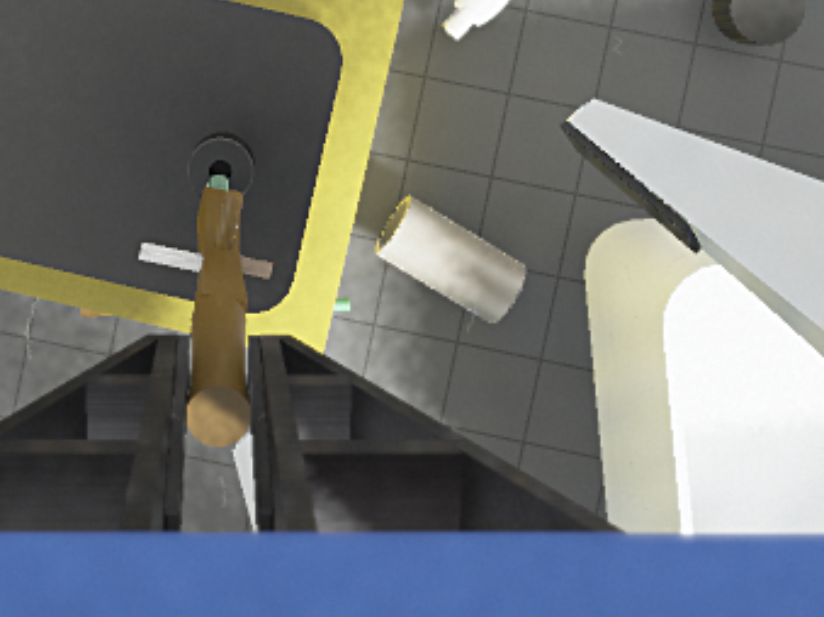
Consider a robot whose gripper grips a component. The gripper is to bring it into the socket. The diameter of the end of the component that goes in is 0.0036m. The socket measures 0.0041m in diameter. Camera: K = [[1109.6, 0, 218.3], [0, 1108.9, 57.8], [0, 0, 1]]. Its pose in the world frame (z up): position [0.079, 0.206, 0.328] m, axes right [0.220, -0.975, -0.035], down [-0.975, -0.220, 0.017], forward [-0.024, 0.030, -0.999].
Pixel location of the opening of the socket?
(220, 171)
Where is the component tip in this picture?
(218, 184)
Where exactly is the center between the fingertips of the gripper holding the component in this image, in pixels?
(218, 351)
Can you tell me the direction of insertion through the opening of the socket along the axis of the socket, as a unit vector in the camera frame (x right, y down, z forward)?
[0.03, -0.02, 1.00]
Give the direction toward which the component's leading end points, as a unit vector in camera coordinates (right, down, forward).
[0.00, -0.19, 0.98]
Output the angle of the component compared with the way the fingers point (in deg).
0
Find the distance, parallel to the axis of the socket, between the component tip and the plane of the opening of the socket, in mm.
Can't tell exactly from nearly end-on: roughly 0 to 18 mm. A look from the side would settle it.
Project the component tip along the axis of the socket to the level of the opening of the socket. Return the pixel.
(220, 177)
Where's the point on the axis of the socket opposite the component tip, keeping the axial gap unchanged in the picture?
(218, 178)
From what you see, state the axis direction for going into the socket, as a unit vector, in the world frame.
[0.00, 0.00, -1.00]
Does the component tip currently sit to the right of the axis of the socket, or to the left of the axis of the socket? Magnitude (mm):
0.1 mm right
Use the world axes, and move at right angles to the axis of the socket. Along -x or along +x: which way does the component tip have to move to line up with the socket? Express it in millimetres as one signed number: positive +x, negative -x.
1.0
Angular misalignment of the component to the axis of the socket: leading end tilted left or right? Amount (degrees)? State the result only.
2° left
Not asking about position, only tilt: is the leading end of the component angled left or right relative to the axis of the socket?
Left
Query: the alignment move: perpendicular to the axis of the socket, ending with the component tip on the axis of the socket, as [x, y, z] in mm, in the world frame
[1.0, 0.3, 0.0]
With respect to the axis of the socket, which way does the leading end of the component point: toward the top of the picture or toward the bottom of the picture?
Up
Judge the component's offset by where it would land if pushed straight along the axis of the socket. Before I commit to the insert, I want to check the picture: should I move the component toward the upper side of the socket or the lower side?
Move it toward the upper side in the picture.
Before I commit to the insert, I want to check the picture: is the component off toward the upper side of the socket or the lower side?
It's off toward the lower side in the picture.
